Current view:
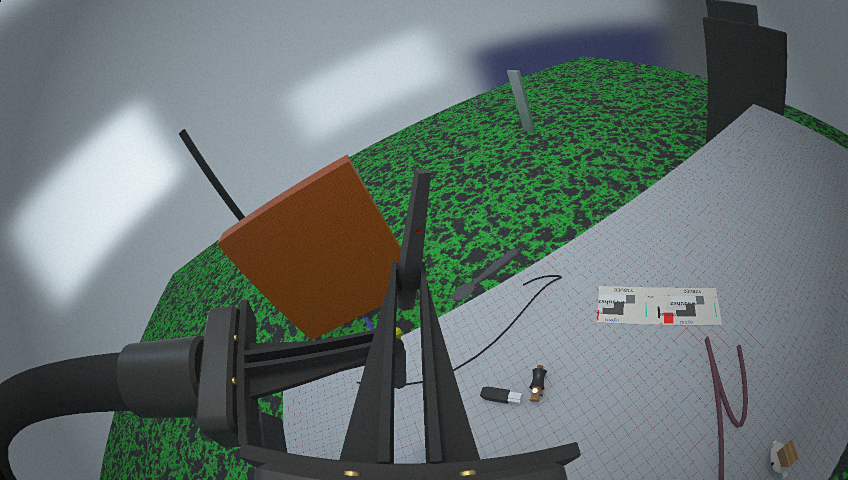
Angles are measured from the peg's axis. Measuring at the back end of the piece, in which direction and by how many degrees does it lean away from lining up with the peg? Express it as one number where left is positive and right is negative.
-5°
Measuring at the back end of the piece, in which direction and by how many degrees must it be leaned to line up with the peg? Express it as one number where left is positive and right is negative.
+5°
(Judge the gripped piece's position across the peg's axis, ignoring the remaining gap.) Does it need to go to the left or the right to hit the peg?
left
